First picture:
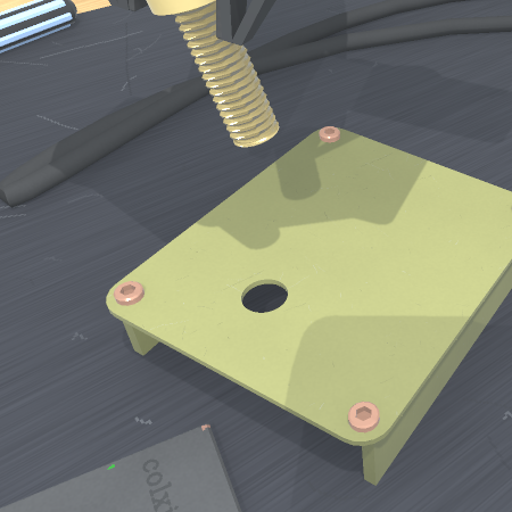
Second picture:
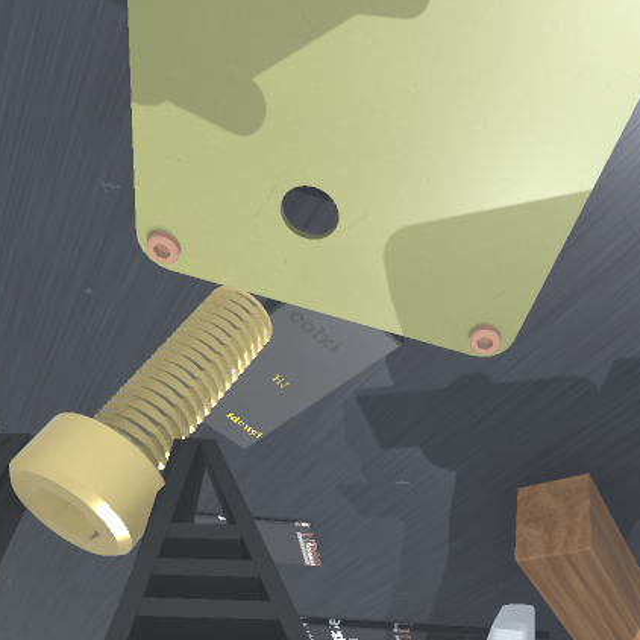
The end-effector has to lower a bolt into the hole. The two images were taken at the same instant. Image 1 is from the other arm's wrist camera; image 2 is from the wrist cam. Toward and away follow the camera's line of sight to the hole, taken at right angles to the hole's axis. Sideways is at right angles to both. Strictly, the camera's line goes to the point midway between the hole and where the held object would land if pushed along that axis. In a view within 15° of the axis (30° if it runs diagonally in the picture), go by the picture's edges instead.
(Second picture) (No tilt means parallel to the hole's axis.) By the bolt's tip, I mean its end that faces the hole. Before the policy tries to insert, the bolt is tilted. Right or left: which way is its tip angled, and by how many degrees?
Right, 15 degrees
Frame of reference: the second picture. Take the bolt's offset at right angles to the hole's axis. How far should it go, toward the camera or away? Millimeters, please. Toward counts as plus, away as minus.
-8.0 mm
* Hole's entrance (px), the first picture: (264, 295)
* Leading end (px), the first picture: (256, 135)
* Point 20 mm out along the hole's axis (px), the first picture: (252, 231)
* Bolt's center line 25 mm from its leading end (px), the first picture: (203, 16)
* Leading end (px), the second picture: (242, 315)
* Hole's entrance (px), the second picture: (309, 213)
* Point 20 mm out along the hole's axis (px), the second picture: (284, 284)
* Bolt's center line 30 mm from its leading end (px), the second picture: (102, 472)
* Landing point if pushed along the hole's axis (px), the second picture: (301, 165)
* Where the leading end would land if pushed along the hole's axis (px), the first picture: (279, 269)
